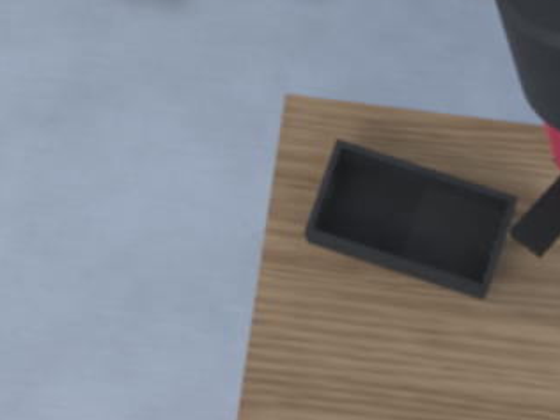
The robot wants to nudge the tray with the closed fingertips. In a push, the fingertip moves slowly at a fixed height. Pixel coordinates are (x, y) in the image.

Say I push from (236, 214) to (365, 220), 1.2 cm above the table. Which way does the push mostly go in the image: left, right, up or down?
right

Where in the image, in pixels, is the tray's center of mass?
(410, 221)

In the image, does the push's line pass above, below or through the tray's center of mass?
Through it

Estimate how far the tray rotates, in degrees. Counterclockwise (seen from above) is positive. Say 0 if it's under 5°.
0
